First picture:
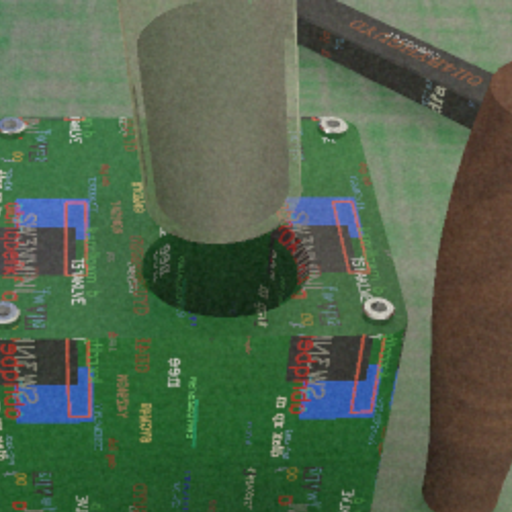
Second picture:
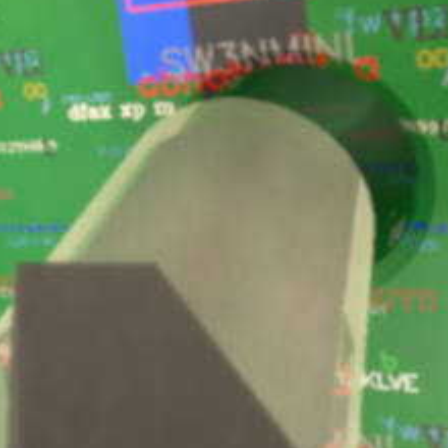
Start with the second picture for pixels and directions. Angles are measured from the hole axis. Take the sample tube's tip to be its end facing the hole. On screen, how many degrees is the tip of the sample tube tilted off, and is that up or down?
7°, up
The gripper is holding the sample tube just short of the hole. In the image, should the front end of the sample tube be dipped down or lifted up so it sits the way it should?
down
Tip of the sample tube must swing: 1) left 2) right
2
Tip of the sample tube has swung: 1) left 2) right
1
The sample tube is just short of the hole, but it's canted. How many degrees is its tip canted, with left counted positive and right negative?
+5°
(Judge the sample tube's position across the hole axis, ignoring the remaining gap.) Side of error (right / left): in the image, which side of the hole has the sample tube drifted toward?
Left
